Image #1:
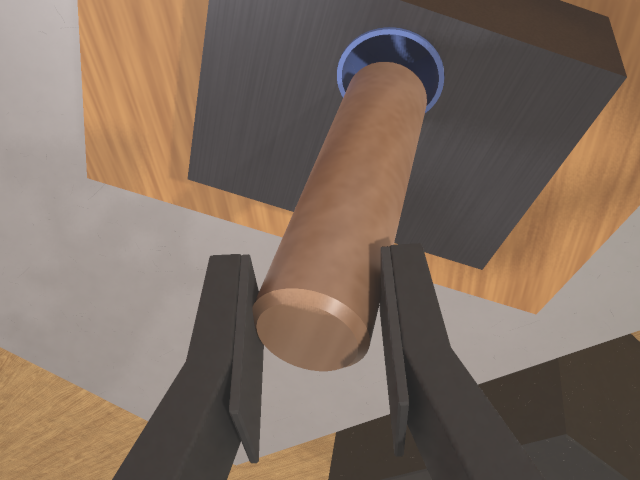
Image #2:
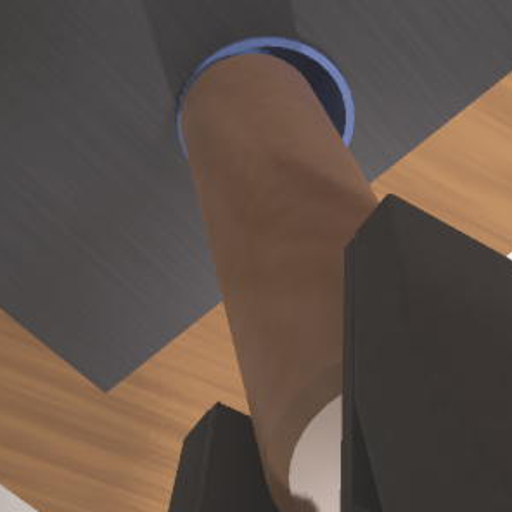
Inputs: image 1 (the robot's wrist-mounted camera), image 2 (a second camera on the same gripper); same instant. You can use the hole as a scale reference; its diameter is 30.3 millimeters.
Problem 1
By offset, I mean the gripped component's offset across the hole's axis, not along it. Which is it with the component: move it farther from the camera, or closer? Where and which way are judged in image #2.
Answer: Move it farther from the camera, 3.1 mm.
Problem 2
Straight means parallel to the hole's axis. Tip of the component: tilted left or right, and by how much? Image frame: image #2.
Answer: Left by 6°
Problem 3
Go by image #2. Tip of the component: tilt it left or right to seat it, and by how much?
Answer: Right by 6°
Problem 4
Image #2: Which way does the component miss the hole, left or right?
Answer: left
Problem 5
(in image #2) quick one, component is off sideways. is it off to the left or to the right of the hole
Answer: to the left
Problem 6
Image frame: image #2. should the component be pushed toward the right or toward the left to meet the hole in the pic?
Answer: toward the right
